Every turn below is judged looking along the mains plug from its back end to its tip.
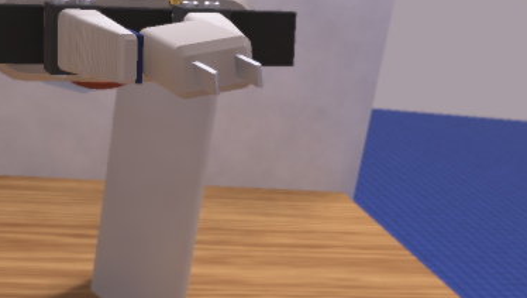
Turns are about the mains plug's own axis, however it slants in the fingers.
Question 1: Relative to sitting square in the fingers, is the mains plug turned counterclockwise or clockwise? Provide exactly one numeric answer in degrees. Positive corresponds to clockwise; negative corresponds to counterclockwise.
9
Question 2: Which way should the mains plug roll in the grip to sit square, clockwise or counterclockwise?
counterclockwise
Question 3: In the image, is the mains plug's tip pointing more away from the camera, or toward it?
toward
